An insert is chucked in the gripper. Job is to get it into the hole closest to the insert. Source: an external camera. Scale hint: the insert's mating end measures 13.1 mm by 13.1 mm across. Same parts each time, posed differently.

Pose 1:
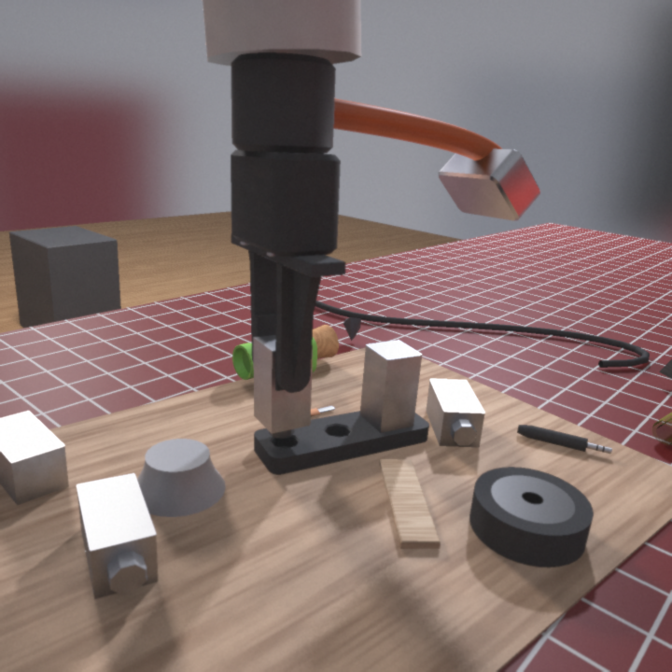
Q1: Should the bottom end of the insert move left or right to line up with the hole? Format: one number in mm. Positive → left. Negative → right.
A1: -2.0
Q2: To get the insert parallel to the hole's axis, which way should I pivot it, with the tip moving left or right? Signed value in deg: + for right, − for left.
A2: -1
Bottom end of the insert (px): (281, 433)
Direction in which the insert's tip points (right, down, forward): [-0.04, 0.95, 0.30]

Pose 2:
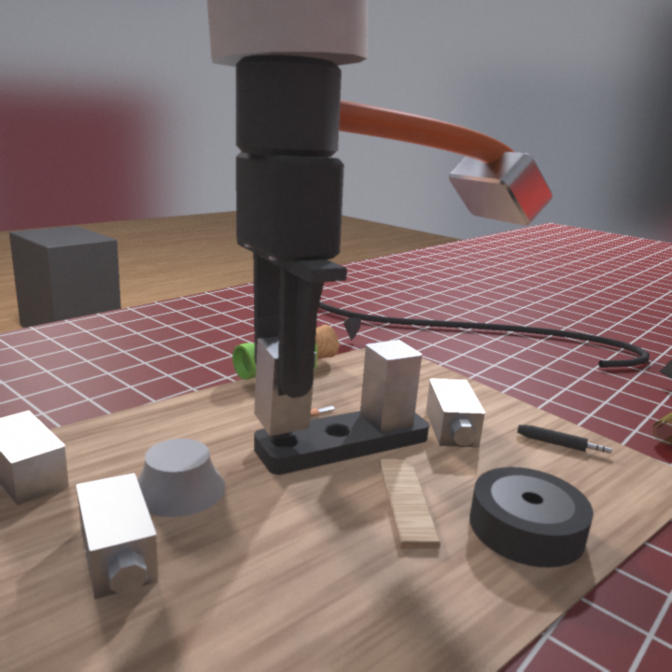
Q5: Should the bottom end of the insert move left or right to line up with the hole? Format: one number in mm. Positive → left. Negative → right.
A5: -2.6
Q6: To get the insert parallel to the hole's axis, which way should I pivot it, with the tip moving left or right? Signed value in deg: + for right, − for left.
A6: 2
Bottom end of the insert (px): (280, 432)
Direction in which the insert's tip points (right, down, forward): [-0.10, 0.91, 0.40]

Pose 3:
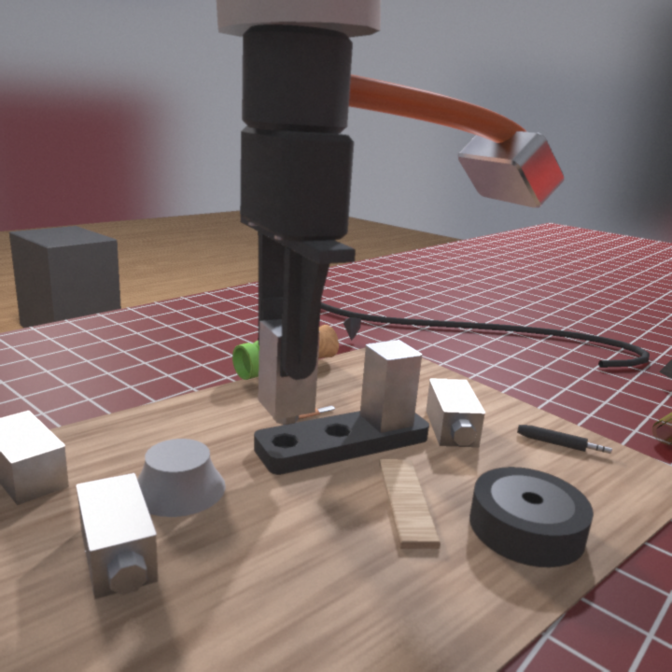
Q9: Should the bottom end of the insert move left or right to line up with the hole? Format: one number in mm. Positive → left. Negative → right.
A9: 0.0
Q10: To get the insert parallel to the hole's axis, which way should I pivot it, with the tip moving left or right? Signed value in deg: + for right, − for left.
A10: 0
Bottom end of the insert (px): (285, 419)
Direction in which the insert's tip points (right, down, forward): [-0.06, 0.94, 0.34]

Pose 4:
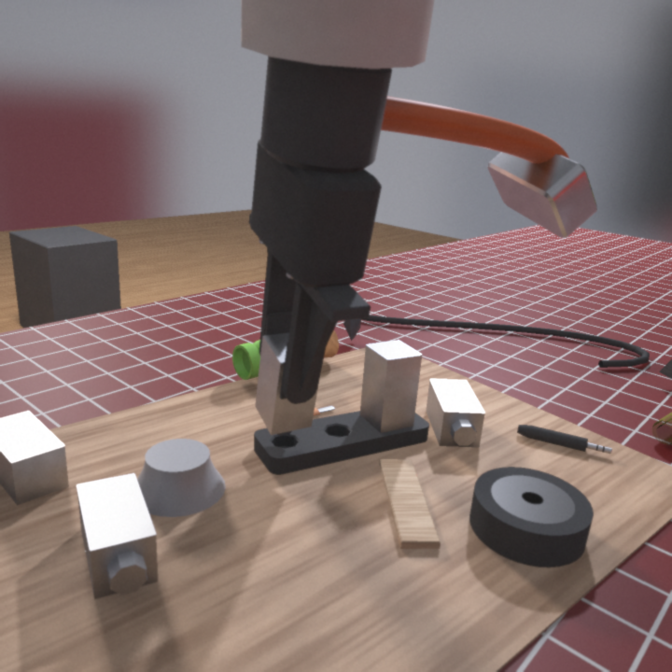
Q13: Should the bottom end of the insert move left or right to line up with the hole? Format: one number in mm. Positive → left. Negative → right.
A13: -2.2
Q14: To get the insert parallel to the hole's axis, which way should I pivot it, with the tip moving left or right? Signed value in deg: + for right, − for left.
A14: 5
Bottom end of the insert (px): (281, 427)
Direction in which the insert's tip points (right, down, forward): [-0.16, 0.84, 0.52]

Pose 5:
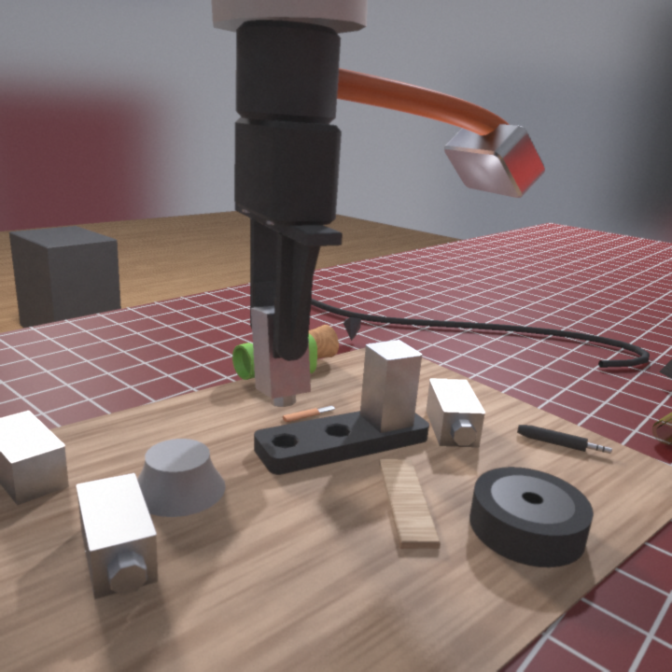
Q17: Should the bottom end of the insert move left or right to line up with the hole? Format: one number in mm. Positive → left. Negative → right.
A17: -1.6
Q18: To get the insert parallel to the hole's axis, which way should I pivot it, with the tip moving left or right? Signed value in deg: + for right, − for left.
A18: -5
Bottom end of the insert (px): (283, 403)
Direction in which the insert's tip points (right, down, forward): [0.03, 0.98, 0.20]
